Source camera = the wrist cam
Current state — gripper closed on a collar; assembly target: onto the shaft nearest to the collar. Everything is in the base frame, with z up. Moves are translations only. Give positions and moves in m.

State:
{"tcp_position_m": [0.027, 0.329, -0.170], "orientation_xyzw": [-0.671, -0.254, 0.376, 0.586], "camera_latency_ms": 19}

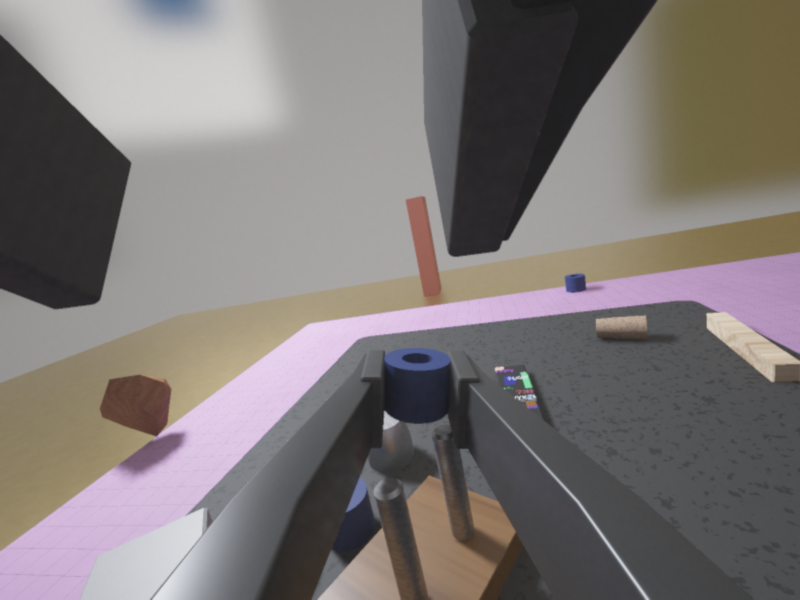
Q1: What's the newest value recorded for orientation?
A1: [-0.671, -0.254, 0.376, 0.586]
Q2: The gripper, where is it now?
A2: [0.027, 0.329, -0.170]
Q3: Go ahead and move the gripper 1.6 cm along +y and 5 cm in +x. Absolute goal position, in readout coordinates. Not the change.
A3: [0.077, 0.345, -0.170]
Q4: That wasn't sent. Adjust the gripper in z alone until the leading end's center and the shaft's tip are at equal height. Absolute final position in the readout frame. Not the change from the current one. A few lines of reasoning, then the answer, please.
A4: Now at [0.027, 0.329, -0.170]
Move by [0.000, 0.000, -0.008]
x: 0.027 + 0.000 = 0.027
y: 0.329 + 0.000 = 0.329
z: -0.170 - 0.008 = -0.178
So: [0.027, 0.329, -0.178]
